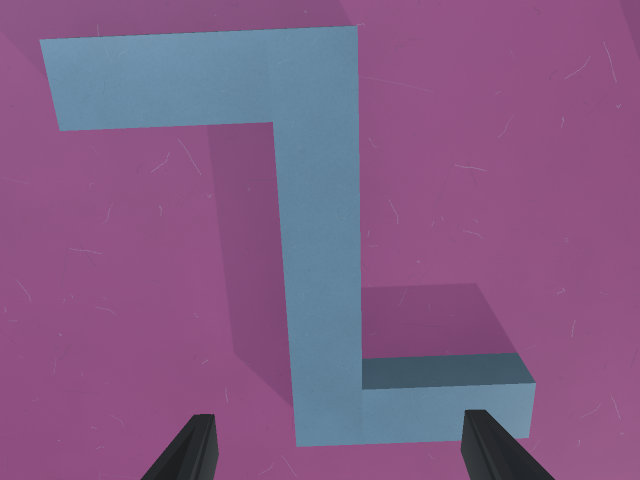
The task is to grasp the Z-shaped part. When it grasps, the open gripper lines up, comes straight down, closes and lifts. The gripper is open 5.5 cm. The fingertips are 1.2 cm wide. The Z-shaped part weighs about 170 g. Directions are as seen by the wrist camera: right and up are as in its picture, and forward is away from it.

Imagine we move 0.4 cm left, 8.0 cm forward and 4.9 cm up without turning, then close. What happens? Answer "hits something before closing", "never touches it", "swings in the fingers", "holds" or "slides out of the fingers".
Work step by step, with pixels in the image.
Open fingertips: (248, 224) and (395, 222)
Their height above the table: 1.3 cm
Way in: clear.
The fingers overlap it by 0.9 cm from their tips.
Width at the pads: 2.7 cm
Once gripped, the pads press on it head-on.
Weight: about 170 g
Center of mass: (321, 257), 1.5 cm horizontally from the middle of where it's gripped
The pads can hold that.
Answer: holds
